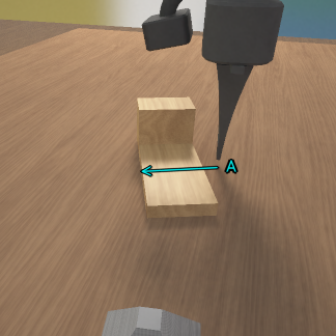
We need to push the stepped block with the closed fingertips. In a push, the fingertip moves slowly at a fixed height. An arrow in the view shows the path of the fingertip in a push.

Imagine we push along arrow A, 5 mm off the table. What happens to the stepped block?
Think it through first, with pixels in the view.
The push goes from (217, 167) to (142, 171).
In the view, it goes mostly left.
The center of mass is at (167, 145). Projected to the push's height, it's at (167, 155).
The push's line passes below the center of mass.
Pushing left, below the center of mass, turns it clockwise.
Answer: It slides, and turns clockwise by about 45° (seen from above).
